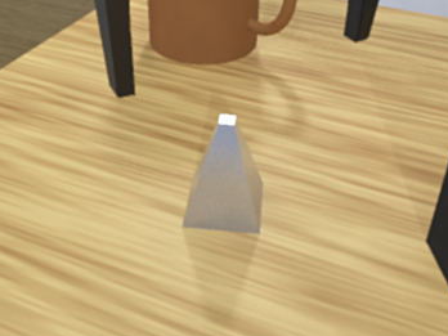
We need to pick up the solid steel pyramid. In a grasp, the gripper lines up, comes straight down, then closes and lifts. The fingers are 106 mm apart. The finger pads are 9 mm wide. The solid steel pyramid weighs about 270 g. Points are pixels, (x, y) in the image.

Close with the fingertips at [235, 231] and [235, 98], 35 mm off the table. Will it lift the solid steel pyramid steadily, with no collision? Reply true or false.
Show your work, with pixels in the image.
Way in: clear.
The fingers overlap it by 19 mm from their tips.
Width at the pads: 18 mm
Once gripped, the pads press on it about 15° from head-on.
Weight: about 270 g
Center of mass: [225, 180], 5 mm horizontally from the middle of where it's gripped
The pads can hold that.
Answer: true
